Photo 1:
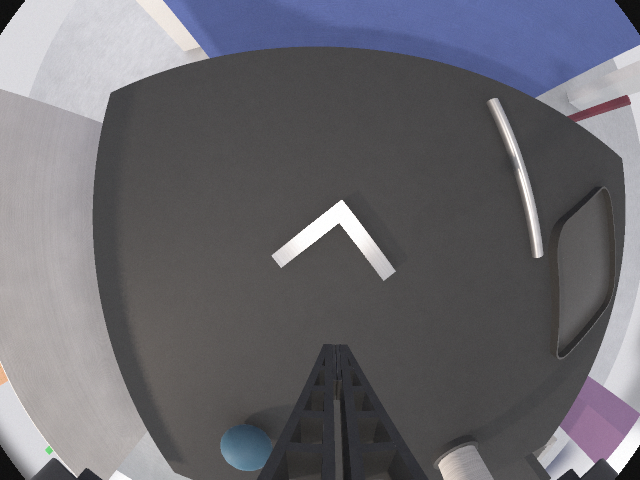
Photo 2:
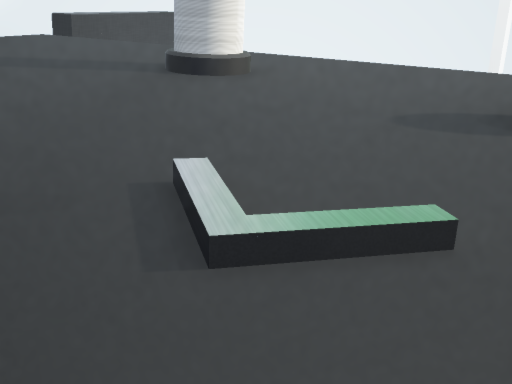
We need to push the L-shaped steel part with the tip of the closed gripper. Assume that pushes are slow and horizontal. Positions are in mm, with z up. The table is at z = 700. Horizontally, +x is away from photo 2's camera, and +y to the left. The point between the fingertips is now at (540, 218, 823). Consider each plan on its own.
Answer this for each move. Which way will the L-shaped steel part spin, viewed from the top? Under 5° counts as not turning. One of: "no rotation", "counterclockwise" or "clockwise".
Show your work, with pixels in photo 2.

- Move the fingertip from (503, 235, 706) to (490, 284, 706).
Center of mass: (268, 215)
Path: (285, 213) to (139, 221)
The line of the push goes through the center of mass.
That leaves almost no lever to turn it.
Answer: no rotation

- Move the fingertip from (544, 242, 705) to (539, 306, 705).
Center of mass: (268, 215)
Path: (262, 179) to (108, 177)
Looking along the push, its line passes 43 mm right of the center of mass.
Pushing on the right turns it counterclockwise.
Answer: counterclockwise
